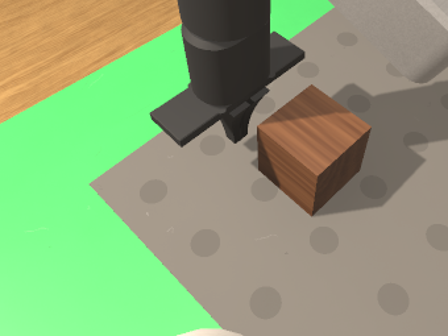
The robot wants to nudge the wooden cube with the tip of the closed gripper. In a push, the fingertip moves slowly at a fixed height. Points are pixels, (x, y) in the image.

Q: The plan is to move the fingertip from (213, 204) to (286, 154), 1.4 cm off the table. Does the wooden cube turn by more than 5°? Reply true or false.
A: true
